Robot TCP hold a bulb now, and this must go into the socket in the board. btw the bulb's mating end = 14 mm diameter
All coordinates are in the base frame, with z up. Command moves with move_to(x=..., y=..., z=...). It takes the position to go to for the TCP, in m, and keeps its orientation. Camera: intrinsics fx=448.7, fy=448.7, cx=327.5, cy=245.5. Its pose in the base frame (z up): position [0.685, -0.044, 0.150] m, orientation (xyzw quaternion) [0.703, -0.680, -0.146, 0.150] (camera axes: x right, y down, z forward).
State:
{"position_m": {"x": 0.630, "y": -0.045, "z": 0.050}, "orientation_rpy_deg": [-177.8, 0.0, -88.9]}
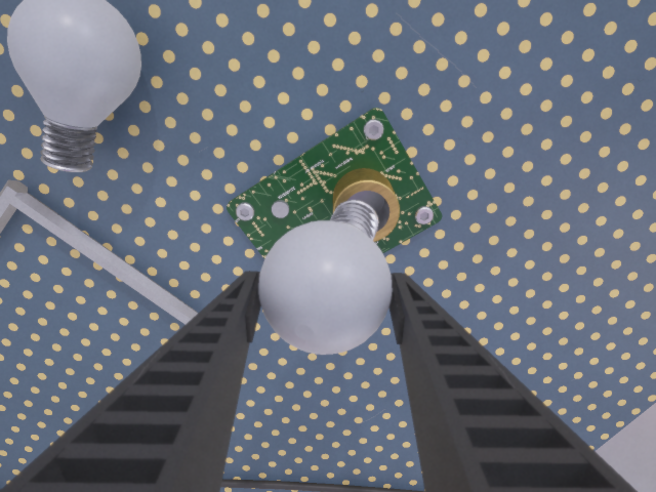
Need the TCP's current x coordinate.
0.630
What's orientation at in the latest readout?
[-177.8, 0.0, -88.9]
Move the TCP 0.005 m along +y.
move_to(x=0.630, y=-0.040, z=0.050)
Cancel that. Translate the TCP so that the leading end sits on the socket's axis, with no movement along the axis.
move_to(x=0.630, y=-0.049, z=0.050)
